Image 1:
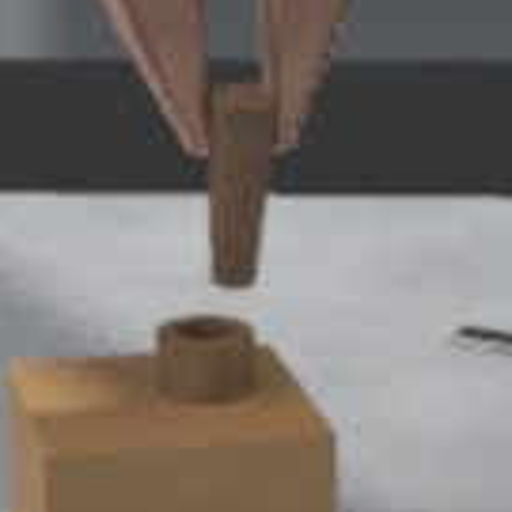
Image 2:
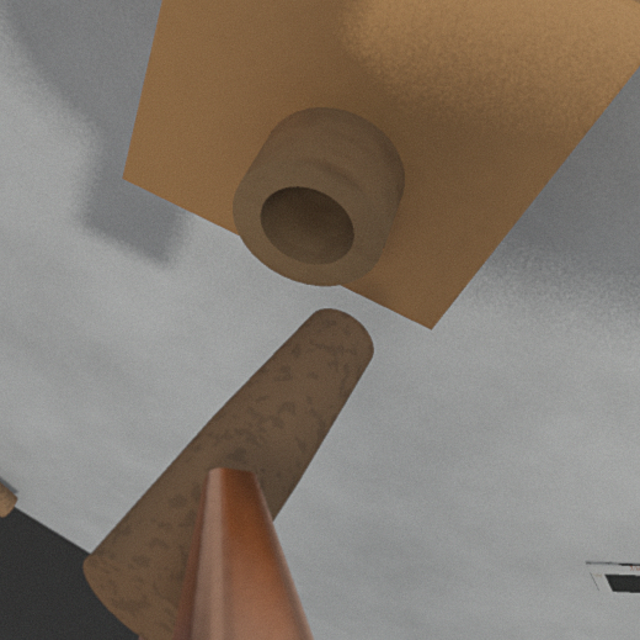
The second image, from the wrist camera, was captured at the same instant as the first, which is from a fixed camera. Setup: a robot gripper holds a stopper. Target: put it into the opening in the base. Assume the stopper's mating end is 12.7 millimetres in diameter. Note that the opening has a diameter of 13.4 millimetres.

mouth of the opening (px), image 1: (205, 330)
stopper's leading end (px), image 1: (233, 278)
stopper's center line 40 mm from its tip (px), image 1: (243, 113)
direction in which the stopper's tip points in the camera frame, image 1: [-0.05, 0.86, 0.50]
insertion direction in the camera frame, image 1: [0.00, 0.95, 0.30]
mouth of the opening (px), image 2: (306, 227)
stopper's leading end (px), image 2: (340, 338)
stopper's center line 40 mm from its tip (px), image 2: (161, 572)
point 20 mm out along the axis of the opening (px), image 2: (257, 330)
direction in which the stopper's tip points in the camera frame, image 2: [0.51, -0.53, 0.68]
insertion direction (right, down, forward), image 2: [0.31, -0.65, 0.70]
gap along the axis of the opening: 7.9 mm
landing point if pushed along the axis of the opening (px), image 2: (354, 299)
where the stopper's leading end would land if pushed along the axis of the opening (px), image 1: (233, 312)

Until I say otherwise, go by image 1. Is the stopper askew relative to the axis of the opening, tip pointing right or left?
left

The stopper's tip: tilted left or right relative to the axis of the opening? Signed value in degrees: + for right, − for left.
-3

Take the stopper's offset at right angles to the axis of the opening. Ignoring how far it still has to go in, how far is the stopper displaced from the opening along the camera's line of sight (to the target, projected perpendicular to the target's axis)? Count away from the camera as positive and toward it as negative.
+12.5 mm

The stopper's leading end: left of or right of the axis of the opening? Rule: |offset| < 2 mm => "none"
right

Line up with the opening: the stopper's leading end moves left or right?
left

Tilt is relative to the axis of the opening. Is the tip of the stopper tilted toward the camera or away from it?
away

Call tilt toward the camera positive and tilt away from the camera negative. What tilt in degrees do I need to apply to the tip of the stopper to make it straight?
+13°

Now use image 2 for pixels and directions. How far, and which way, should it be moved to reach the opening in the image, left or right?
10.1 mm left

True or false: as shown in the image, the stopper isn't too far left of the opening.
True
